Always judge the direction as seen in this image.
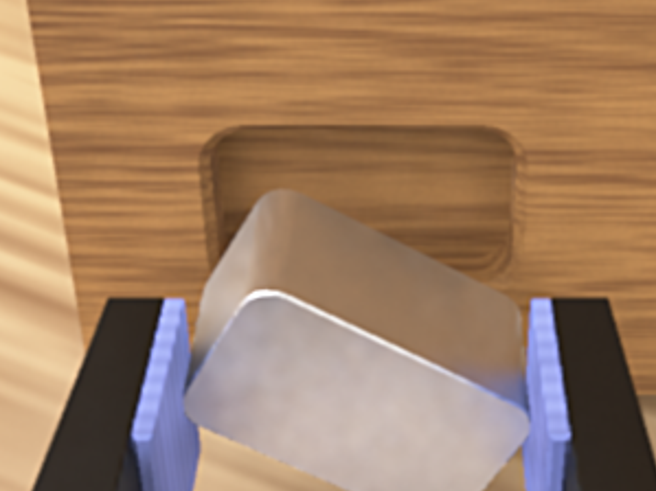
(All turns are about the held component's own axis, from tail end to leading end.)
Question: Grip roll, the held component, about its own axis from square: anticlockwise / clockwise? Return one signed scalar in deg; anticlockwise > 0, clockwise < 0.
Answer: -31
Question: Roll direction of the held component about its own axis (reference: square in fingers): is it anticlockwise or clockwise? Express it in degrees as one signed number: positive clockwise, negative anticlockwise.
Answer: 31
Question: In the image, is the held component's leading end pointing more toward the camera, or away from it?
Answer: Away
